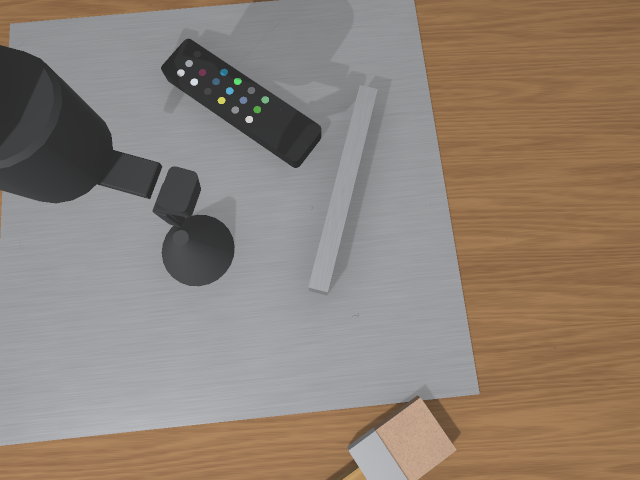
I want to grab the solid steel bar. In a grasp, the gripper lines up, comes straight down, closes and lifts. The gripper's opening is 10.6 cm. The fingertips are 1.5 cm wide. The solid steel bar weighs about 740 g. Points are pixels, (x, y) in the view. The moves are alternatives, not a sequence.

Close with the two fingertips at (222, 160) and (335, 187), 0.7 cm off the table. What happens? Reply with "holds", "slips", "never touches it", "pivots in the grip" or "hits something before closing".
hits something before closing

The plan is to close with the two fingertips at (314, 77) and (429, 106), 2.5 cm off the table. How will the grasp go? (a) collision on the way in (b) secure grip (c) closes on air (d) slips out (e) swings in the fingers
e

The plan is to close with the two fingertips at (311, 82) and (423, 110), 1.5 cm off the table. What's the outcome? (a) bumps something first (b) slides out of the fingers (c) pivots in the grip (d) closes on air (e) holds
c

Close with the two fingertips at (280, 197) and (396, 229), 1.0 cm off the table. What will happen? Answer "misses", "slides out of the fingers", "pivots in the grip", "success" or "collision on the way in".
success

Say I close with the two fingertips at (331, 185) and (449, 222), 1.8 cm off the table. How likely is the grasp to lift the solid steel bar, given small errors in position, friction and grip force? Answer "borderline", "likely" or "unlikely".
borderline

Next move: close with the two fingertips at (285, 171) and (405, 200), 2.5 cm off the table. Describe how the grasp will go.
It's held firmly, and lifts cleanly.

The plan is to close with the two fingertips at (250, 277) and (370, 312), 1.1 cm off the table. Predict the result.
It swings in the fingers, since they grip too far from its center of mass.

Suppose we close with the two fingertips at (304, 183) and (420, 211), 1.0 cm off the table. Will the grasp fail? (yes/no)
no

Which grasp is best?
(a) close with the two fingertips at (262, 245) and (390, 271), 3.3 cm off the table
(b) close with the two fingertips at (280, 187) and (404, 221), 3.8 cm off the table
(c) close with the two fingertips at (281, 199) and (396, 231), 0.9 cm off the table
(c)

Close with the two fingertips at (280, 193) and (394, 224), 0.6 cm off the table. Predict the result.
It's held firmly, and lifts cleanly.

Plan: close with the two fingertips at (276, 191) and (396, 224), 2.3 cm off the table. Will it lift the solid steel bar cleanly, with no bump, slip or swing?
Yes
